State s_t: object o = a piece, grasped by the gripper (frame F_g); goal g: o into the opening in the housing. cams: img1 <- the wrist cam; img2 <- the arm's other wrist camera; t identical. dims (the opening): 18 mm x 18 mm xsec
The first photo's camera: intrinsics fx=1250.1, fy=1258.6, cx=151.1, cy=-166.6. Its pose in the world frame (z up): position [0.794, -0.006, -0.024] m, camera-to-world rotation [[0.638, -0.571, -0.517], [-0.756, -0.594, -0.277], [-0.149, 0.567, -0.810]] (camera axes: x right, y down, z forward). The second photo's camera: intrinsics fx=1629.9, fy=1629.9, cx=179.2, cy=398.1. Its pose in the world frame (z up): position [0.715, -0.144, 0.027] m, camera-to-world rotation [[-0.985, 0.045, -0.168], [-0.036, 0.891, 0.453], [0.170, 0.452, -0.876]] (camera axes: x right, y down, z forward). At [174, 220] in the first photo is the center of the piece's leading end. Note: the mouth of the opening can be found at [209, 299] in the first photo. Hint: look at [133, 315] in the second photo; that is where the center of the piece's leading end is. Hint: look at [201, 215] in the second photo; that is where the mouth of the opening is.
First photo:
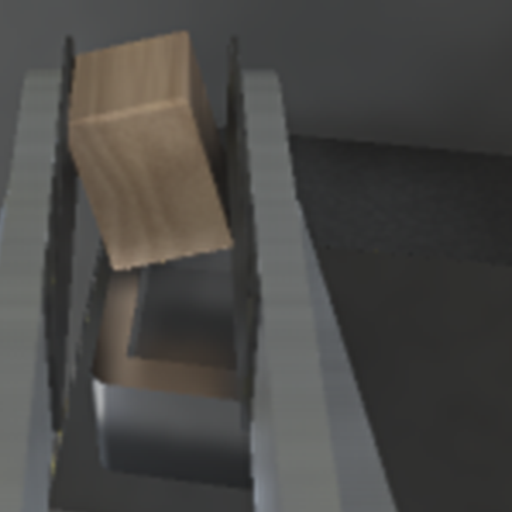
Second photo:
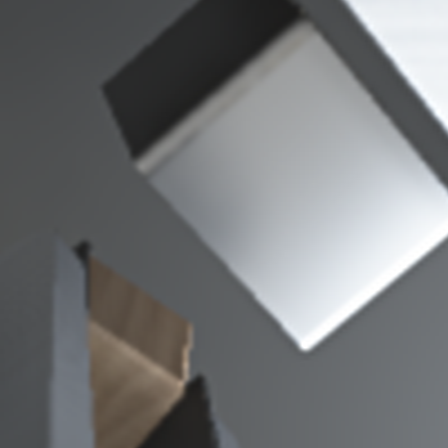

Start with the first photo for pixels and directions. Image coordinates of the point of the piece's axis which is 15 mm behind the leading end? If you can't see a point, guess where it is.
[141, 119]

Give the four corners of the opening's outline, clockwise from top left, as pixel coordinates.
[148, 232], [286, 246], [276, 375], [125, 357]

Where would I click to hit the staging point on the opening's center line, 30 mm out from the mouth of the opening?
[207, 132]

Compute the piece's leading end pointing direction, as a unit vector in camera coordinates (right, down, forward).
[0.26, 0.89, 0.38]

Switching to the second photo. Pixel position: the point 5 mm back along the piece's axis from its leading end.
[105, 351]

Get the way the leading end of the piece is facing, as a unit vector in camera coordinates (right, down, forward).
[0.58, -0.69, -0.43]

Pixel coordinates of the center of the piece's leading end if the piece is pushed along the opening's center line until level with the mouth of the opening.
[225, 238]

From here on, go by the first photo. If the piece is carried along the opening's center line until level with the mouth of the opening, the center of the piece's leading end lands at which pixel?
[176, 282]

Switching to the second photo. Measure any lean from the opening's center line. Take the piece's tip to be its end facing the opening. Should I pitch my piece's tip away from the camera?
Yes.

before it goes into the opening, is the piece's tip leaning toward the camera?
yes

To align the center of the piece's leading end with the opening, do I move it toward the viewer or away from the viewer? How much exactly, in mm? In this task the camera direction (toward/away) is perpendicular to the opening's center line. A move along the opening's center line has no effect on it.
Toward, 3.5 mm

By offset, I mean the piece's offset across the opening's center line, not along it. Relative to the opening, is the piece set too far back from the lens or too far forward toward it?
Too far back from the lens, 3.5 mm.

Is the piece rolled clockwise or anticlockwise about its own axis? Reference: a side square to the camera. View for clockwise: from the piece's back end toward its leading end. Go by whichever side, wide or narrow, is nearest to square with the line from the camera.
Clockwise

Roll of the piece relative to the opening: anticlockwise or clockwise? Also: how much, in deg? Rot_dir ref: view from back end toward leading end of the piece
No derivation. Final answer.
Anticlockwise, 9.1°

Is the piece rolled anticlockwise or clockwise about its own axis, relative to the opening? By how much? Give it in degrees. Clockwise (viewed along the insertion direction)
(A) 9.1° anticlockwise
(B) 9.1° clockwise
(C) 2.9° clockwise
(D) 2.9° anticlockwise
A

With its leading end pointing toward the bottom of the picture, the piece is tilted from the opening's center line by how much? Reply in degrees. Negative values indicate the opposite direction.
-10.2

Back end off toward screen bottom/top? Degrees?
Toward screen bottom, 10.2°

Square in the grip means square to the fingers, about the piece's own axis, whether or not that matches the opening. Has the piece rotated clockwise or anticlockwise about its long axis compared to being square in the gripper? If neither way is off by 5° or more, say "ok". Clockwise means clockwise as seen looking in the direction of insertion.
ok

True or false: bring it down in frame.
False

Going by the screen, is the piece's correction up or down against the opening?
The correction is up on the screen.
